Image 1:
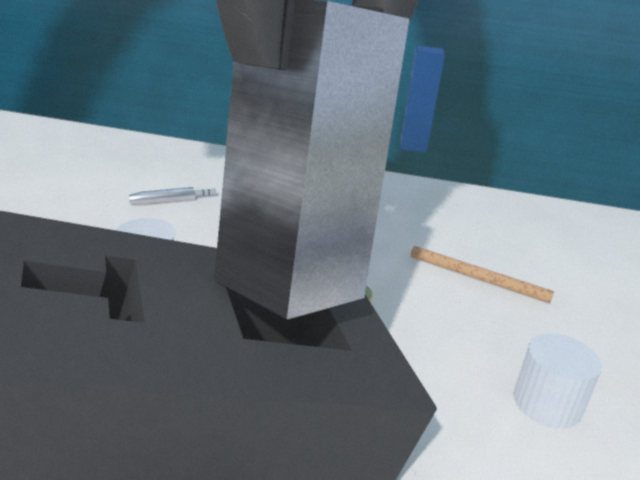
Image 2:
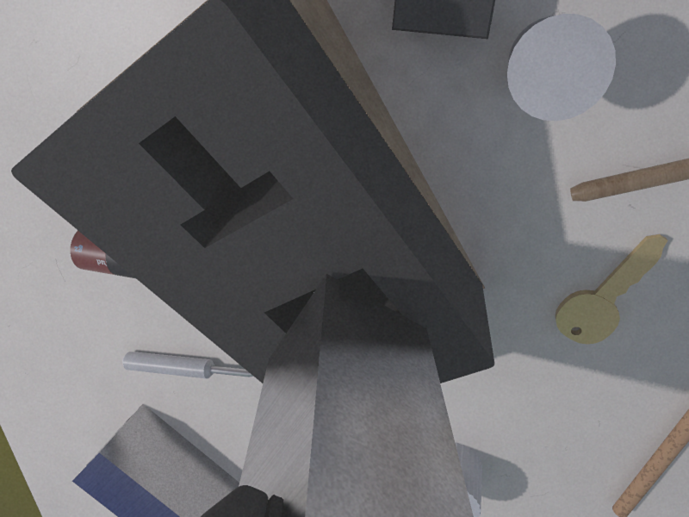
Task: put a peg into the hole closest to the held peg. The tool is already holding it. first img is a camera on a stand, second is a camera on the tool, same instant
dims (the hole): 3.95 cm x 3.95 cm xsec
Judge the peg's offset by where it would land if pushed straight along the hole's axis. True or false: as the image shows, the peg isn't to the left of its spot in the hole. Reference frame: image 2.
True
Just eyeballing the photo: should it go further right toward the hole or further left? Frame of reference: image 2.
It should go further left.
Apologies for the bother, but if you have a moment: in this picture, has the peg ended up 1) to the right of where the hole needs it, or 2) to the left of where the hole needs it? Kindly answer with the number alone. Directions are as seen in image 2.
1
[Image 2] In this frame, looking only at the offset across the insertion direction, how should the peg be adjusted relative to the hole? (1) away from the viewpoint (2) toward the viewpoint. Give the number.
1
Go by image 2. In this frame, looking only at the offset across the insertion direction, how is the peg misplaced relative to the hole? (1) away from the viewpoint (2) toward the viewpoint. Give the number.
2
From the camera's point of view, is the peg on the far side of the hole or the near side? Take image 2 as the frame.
The near side
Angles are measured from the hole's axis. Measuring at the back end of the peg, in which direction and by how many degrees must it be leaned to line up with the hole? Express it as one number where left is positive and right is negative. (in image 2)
+3.6°
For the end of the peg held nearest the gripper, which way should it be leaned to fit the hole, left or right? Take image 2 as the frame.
left
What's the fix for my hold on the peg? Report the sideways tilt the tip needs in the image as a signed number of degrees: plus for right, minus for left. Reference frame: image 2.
3.6°
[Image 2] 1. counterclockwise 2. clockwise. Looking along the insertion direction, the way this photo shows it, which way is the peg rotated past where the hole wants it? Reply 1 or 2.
1
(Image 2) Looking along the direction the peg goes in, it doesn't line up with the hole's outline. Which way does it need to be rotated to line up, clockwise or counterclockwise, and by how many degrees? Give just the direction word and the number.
clockwise 24.4
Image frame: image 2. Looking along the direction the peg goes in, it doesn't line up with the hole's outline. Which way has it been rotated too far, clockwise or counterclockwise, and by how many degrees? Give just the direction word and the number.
counterclockwise 24.4
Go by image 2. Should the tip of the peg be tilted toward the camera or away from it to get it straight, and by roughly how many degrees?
Toward the camera, 15.7°
